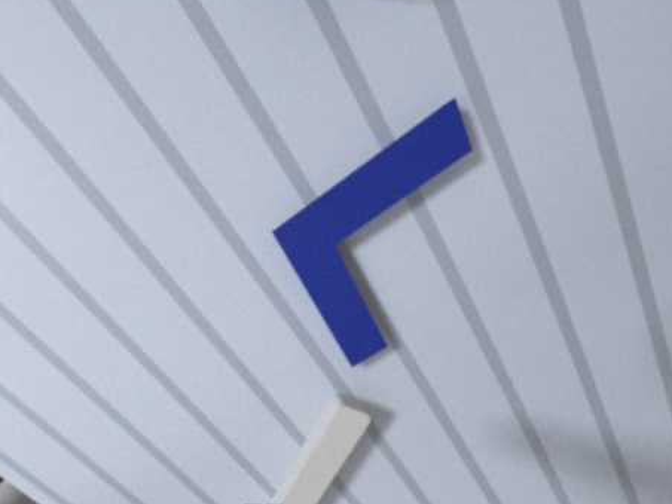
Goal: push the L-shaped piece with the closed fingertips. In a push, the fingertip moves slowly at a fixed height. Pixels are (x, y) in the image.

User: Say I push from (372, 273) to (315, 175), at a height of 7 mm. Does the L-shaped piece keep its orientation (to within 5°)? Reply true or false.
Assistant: true
